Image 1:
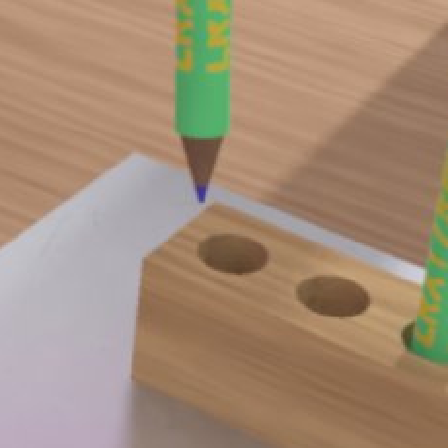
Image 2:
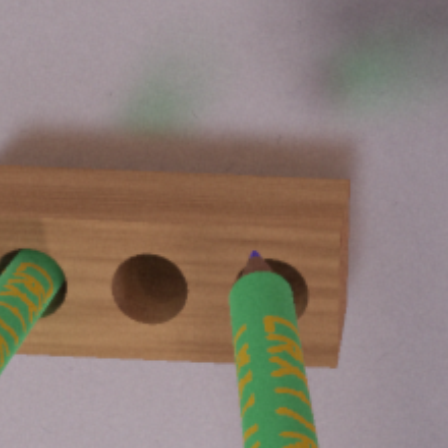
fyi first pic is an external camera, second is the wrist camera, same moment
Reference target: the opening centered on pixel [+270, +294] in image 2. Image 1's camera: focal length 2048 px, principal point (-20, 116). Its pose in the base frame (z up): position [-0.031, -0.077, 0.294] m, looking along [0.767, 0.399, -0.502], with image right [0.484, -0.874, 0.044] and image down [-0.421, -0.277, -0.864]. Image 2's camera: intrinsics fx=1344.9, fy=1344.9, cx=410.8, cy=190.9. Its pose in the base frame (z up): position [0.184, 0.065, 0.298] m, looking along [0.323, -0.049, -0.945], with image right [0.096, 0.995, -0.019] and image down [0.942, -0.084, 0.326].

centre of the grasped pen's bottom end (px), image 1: (201, 201)
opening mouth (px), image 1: (232, 253)
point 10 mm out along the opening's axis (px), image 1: (238, 208)
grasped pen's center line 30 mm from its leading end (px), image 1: (203, 36)
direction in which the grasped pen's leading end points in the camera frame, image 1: [0.02, 0.96, 0.27]
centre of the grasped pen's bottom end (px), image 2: (254, 252)
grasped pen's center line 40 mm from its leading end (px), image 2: (276, 409)
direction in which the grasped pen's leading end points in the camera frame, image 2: [-0.17, -0.48, 0.86]
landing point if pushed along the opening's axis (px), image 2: (268, 211)
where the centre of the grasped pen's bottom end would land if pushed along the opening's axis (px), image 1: (190, 290)
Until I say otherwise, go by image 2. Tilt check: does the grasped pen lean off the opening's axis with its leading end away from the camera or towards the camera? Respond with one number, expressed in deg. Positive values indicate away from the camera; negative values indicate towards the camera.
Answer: -6
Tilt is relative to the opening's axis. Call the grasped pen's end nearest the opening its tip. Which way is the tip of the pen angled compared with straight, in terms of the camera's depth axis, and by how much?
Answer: Toward the camera, 6°
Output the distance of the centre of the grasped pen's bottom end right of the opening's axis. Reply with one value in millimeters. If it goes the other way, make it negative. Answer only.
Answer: -5
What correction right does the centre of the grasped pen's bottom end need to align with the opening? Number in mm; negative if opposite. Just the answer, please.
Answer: 5
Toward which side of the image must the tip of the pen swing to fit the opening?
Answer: Right
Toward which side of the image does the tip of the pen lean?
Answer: Left
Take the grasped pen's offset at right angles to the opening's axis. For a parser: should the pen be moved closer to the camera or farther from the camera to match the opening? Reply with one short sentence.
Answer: It should be moved farther from the camera.
